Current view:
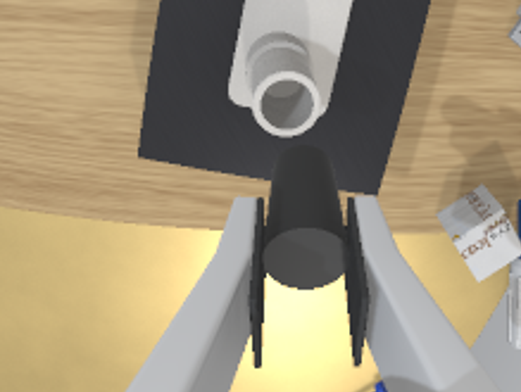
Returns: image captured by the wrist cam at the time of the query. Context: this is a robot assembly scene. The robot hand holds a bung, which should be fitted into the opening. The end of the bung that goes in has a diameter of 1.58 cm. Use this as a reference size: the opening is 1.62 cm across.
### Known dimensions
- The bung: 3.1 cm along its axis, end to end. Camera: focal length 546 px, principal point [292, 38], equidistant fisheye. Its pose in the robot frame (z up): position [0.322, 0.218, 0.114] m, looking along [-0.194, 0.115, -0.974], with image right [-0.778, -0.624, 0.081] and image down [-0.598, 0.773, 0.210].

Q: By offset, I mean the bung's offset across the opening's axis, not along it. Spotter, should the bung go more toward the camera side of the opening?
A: Yes
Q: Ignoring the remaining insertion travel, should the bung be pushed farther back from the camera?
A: No.
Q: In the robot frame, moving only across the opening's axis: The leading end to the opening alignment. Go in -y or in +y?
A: -y
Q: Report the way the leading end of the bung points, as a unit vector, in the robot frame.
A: [0.02, -0.16, -0.99]
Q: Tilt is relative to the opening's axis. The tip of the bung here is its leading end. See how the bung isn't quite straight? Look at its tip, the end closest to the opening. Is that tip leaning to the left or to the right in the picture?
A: Right
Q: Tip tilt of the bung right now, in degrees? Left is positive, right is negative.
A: -6°
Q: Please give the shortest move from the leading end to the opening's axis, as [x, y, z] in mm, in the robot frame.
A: [2.9, -2.0, 0.0]
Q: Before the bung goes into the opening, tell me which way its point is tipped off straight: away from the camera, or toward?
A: Toward
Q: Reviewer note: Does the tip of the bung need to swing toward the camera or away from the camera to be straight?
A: The tip needs to swing 7° away from the camera.
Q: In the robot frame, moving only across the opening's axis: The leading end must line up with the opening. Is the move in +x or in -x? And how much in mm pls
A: +x, 3 mm
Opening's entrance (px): [287, 105]
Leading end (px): [303, 170]
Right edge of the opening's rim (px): [313, 99]
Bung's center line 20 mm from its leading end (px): [304, 223]
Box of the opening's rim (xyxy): [260, 79, 313, 129]
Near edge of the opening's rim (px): [281, 80]
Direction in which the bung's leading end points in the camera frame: [0.00, -0.34, 0.94]
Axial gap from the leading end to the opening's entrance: 38 mm
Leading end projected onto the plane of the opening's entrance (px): [290, 115]
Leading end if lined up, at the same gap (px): [298, 158]
